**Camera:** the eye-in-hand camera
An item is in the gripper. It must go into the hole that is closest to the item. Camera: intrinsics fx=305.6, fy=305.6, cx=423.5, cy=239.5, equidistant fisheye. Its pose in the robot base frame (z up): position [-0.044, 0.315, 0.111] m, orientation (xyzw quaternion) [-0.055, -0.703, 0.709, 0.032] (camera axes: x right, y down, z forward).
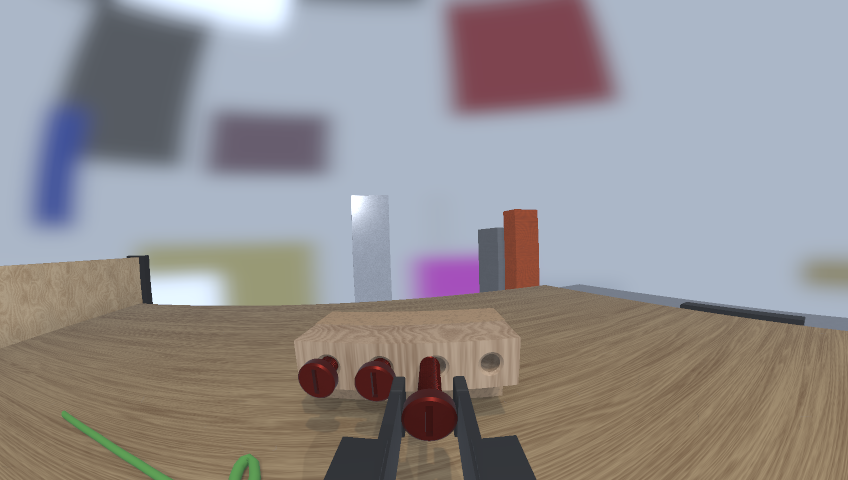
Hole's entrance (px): [436, 367]
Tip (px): [429, 365]
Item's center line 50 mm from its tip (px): [429, 408]
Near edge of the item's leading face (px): [429, 356]
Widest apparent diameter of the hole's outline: 20 px
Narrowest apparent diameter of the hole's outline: 18 px
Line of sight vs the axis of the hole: 24 deg
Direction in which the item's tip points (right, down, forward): [0.02, 0.01, 1.00]
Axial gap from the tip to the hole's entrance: 7 mm
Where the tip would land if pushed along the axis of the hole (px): [429, 360]
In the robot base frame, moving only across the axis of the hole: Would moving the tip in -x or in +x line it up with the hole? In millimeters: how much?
-x, 4 mm
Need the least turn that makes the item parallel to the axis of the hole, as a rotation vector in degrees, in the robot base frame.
[0, 0, 0]
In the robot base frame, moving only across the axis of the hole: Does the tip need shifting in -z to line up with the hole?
Yes
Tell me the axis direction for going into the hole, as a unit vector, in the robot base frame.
[-0.14, -0.99, 0.00]
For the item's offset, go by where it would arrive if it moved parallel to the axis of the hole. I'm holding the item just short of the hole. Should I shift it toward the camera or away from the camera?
I should shift it away from the camera.
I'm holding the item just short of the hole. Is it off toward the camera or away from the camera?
It's off toward the camera.
